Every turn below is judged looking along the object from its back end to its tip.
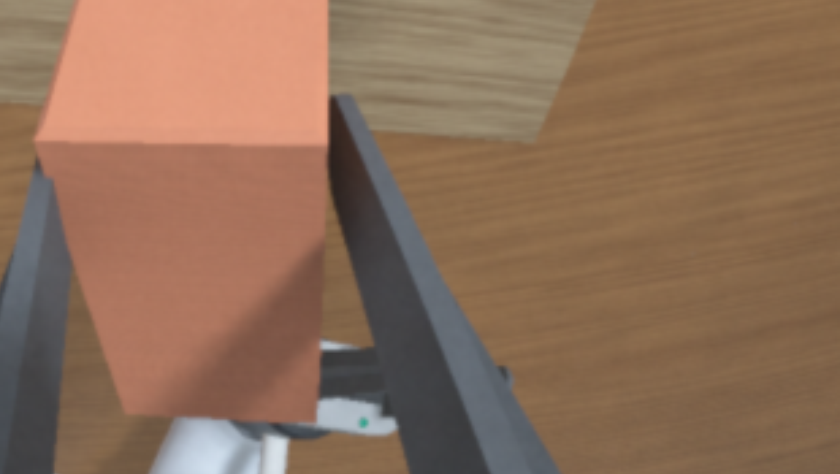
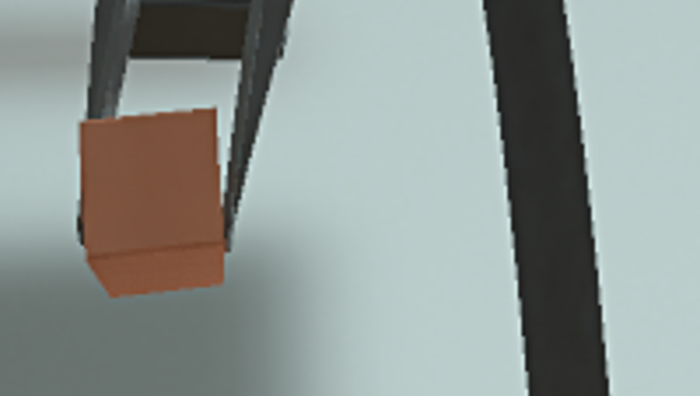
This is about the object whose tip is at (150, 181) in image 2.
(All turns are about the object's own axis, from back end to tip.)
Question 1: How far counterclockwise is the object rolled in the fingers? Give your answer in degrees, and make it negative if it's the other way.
-9
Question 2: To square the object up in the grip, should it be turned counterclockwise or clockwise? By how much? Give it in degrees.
9° counterclockwise
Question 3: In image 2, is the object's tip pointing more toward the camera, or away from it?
toward
